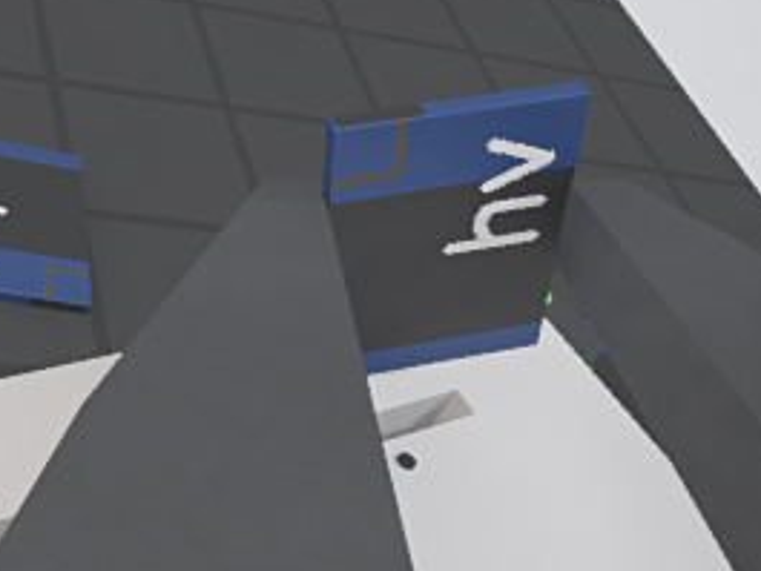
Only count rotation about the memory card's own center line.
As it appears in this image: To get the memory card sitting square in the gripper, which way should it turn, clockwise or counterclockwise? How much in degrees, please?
clockwise, 14 degrees
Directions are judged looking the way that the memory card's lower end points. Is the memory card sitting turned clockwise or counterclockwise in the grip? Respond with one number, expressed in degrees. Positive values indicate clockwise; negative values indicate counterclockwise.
-14
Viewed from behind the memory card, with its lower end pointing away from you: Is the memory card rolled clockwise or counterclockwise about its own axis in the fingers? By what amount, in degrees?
counterclockwise, 14 degrees
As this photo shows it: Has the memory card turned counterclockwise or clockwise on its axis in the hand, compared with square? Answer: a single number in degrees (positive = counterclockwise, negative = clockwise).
14
